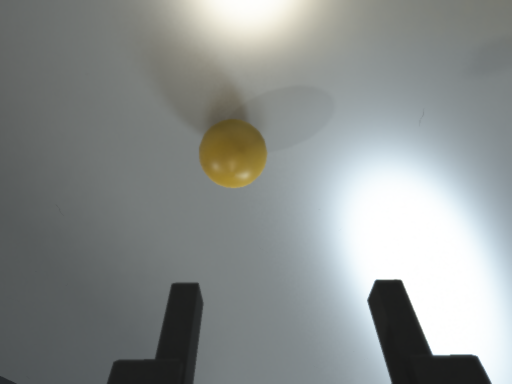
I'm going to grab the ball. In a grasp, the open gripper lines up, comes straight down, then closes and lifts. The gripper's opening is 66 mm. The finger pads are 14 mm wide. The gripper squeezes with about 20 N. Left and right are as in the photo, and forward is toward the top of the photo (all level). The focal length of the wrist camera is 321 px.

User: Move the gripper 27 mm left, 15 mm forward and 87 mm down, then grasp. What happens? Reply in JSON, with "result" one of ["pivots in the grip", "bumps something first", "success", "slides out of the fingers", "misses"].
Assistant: {"result": "success"}
